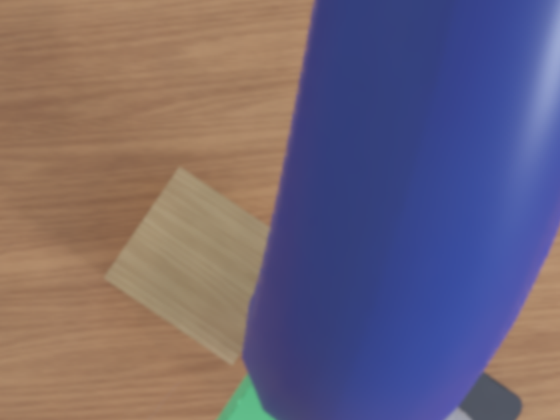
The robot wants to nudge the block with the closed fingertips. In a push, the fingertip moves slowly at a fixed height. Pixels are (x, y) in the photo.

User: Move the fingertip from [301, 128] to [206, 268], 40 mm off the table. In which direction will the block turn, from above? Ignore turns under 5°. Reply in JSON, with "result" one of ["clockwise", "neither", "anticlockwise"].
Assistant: {"result": "neither"}
